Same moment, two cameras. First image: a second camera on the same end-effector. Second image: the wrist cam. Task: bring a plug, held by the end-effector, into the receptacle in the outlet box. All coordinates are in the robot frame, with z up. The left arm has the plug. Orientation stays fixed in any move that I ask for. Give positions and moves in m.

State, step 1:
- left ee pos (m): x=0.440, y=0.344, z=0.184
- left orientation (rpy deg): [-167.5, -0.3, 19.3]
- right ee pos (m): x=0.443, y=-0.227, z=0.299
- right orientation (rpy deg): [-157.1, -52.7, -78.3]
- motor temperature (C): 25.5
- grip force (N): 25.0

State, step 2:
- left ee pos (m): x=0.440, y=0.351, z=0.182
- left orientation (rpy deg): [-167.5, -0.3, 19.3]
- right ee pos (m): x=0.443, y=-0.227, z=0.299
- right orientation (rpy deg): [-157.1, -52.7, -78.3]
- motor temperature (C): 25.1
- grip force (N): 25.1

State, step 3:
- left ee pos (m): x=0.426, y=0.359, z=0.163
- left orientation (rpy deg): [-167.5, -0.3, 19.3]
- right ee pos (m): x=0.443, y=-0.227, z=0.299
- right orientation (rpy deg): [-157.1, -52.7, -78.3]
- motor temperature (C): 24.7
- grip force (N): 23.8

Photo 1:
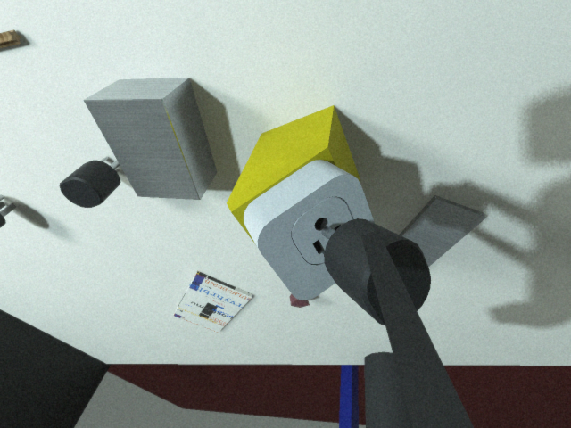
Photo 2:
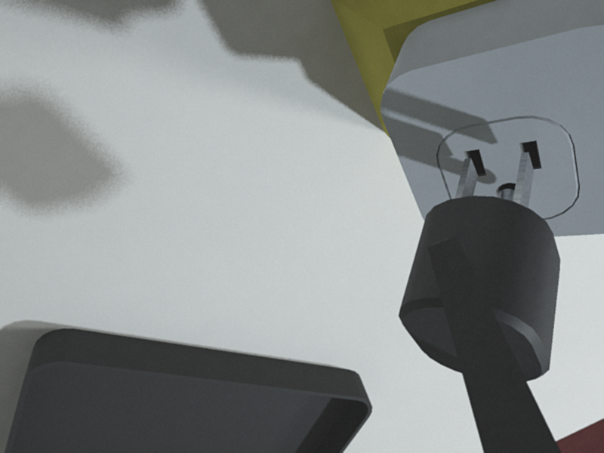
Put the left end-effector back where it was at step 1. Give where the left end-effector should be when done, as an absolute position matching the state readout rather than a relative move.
x=0.440, y=0.344, z=0.184
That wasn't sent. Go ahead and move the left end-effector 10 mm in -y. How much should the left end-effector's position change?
x=0.000, y=-0.010, z=0.000
